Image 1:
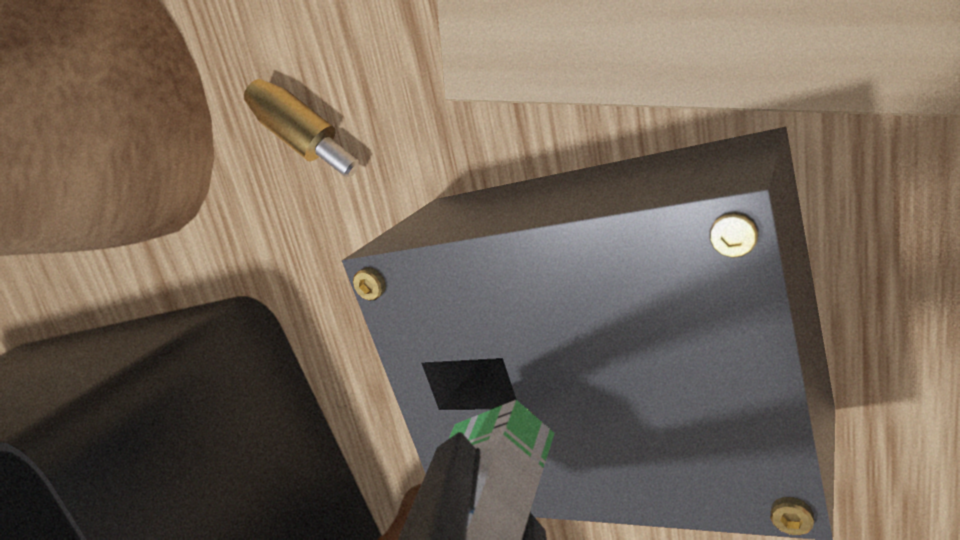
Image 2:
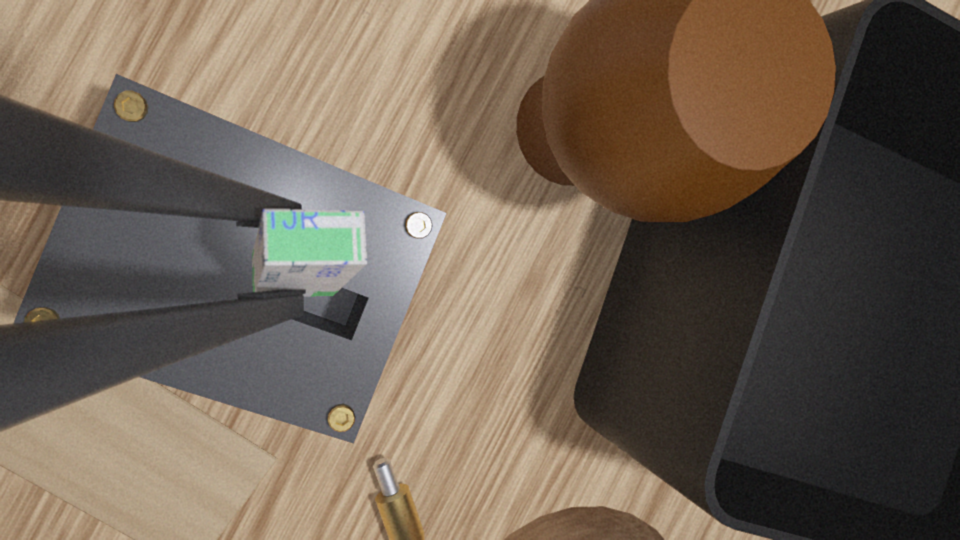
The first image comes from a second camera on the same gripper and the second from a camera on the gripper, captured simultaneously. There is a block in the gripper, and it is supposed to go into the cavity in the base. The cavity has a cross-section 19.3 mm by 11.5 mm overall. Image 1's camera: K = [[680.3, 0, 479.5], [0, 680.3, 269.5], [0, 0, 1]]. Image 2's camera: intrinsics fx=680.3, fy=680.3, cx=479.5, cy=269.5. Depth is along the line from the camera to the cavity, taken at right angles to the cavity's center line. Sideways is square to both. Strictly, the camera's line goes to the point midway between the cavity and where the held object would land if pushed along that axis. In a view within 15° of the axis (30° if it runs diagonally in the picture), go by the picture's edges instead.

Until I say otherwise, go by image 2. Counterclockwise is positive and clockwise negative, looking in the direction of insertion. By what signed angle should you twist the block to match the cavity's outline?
-22°
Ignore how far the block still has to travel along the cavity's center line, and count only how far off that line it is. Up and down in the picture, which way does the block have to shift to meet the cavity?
Down
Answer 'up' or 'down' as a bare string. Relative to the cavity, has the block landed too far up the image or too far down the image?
up
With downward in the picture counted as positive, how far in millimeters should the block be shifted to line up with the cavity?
+8.1 mm
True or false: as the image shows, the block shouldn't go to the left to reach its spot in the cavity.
True
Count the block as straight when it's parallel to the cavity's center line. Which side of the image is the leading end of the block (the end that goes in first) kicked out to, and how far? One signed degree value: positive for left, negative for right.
7°
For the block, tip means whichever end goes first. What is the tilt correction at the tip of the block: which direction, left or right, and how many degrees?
Right, 7°
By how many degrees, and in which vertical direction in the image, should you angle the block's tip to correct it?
15° up
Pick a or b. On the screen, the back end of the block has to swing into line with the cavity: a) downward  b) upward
a
